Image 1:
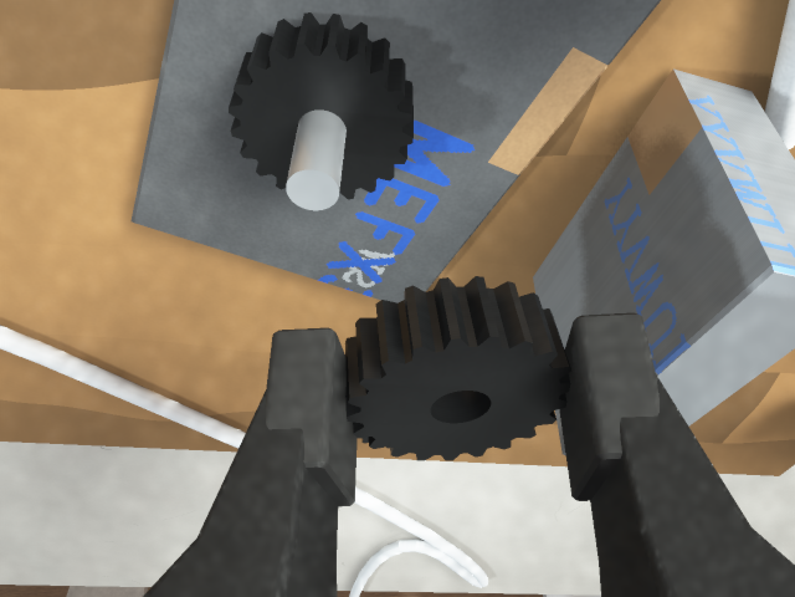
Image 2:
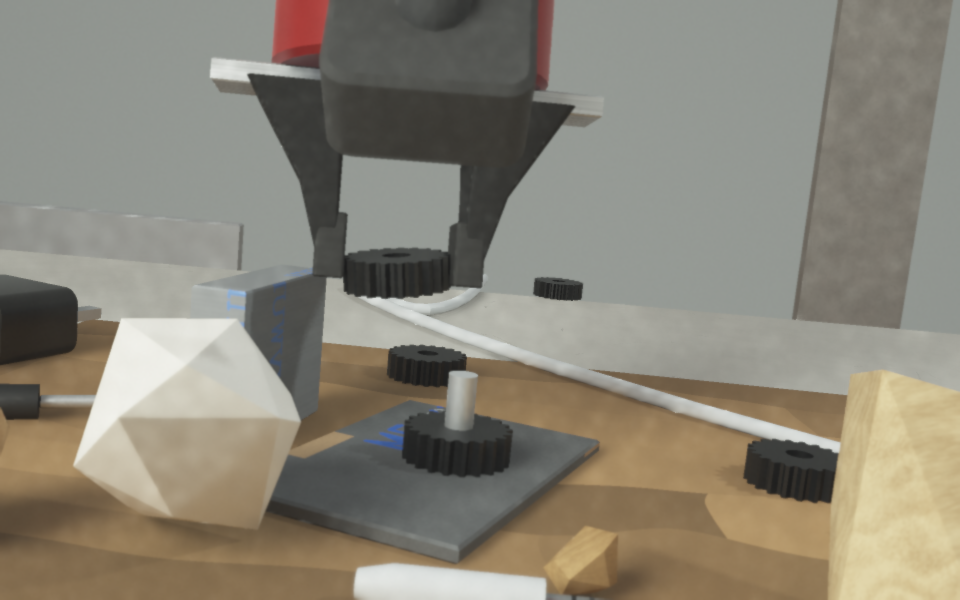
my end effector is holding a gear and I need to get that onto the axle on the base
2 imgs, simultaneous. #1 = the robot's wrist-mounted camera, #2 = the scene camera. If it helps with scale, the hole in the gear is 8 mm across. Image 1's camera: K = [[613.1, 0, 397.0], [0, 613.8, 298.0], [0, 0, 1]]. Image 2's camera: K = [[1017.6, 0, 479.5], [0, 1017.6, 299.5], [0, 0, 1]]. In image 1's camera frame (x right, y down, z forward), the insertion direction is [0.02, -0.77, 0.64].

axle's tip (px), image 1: (312, 190)
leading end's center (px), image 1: (449, 349)
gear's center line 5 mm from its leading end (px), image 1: (455, 379)
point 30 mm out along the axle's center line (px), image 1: (286, 361)
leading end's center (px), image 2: (397, 288)
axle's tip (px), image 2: (463, 374)
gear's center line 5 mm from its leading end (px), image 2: (396, 271)
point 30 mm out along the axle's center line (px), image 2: (473, 265)
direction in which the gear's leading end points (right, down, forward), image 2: [0.02, 0.98, 0.20]
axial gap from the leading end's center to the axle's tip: 20 mm
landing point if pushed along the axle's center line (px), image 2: (391, 358)
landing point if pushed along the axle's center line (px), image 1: (445, 247)
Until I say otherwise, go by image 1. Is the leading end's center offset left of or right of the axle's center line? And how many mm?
21 mm right
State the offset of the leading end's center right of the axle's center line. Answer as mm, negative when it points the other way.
21
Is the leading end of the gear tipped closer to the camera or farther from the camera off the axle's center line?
farther
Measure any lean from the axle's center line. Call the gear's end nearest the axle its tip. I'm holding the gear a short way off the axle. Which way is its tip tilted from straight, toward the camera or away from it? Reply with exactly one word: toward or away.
away
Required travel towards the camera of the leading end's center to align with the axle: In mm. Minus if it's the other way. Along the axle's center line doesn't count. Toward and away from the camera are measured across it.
10
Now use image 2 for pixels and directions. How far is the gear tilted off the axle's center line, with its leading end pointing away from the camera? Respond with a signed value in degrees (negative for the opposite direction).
2
